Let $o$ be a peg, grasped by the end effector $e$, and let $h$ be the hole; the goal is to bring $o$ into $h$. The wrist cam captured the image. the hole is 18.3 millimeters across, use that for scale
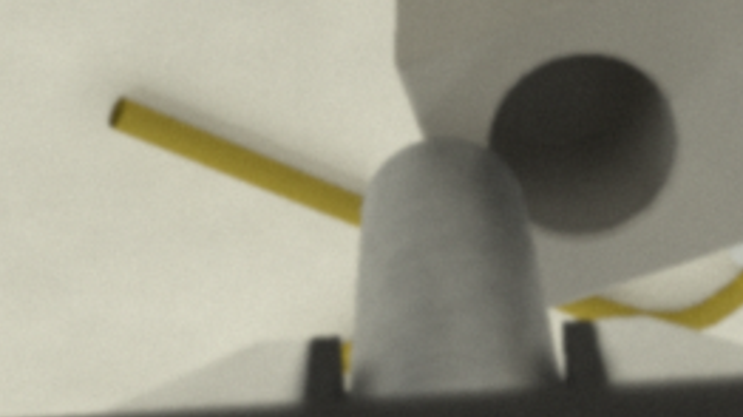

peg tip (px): (443, 216)
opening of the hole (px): (582, 148)
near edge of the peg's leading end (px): (426, 139)
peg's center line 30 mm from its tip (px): (451, 345)
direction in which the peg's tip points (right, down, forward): [0.04, -0.41, 0.91]
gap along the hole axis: 1.6 mm
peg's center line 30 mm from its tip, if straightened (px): (451, 345)
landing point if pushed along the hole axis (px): (443, 210)
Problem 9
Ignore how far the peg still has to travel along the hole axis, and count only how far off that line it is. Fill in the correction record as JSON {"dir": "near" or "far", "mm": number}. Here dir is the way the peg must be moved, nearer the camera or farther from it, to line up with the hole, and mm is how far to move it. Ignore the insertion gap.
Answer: {"dir": "near", "mm": 3.4}
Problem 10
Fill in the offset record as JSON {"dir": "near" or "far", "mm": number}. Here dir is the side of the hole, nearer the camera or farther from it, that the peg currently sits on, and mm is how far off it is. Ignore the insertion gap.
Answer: {"dir": "far", "mm": 3.4}
